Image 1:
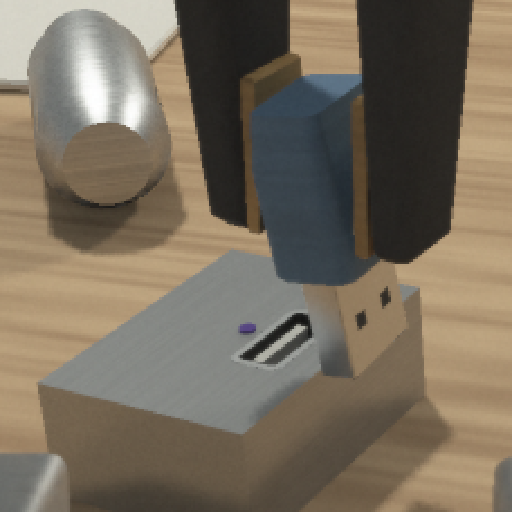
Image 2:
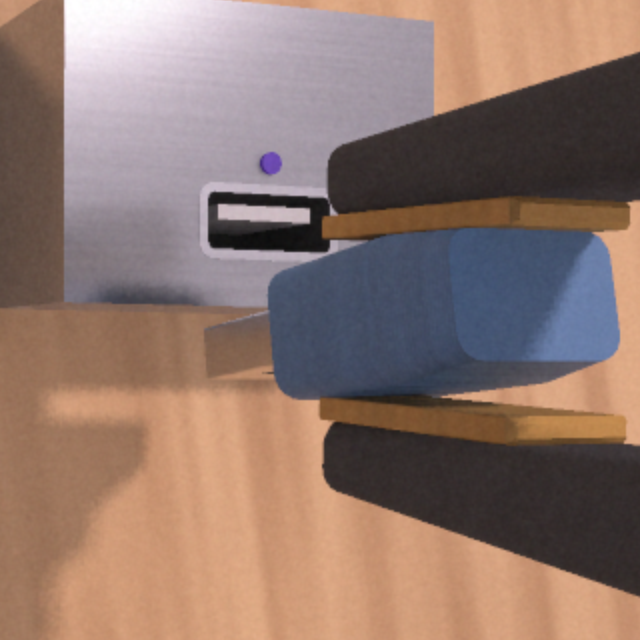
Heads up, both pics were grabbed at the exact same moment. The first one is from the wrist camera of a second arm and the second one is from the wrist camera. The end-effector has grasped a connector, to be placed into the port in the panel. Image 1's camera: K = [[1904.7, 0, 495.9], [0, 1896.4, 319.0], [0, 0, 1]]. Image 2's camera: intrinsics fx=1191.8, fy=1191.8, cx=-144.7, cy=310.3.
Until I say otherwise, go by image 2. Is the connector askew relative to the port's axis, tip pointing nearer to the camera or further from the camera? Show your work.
Tip at (265, 354)
30 mm back along its center line: (523, 297)
If it were straight, that would be at (548, 354)
The difference has a component of 16.2 px nearer to the camera
At about 12.63 px/mm, that's 16.2 / 12.63 = 1.3 mm
Its tail end leans asin(1.3 / 30) = 2° that way, so its tip points further from the camera
=> Further

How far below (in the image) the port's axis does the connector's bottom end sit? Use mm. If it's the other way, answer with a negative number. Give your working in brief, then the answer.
Tip at (265, 354), port at (269, 222)
Gap along the axis ≈ 1.7 mm
Pushed straight in, it lands at (254, 354)
Its miss has a component of 129.5 px toward the bottom of the picture
Scale that way ≈ 11.13 px/mm
Offset = 129.5 / 11.13 = 11.6 mm
=> +11.6

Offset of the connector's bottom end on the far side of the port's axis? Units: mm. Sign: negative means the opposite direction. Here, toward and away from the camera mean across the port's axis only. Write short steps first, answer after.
Image 2: tip at (265, 354), port at (269, 222)
Image 1: tip at (366, 351), port at (286, 339)
Let g be the gap along the axis, d the offset away from image 2's camera, and s the offset downward in image 2
s ≈ 11.6 mm
In image 2 it looks -2.1 mm out along the axis: 0.58 g + 0.81 d - 0.07 s = -2.1
In image 1 it looks -2.3 mm out along the axis: 0.89 g + 0.4 d - 0.23 s = -2.3
Solving: g = 1.7 mm, d = -2.8 mm
=> -2.8

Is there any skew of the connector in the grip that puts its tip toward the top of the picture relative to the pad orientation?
No

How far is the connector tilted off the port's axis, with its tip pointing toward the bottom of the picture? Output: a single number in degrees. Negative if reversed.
+7
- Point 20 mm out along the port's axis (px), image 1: (271, 180)
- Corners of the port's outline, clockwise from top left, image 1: (236, 358), (296, 312), (333, 320), (274, 367)
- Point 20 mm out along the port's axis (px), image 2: (433, 194)
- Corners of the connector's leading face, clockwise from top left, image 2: (202, 328), (324, 329), (328, 379), (205, 379)
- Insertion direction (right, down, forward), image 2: [-0.27, 0.03, 0.96]
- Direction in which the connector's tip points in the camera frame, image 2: [-0.22, 0.16, 0.96]
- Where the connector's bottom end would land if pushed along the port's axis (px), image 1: (367, 365)

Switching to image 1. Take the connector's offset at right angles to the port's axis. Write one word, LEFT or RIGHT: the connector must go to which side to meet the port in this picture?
LEFT
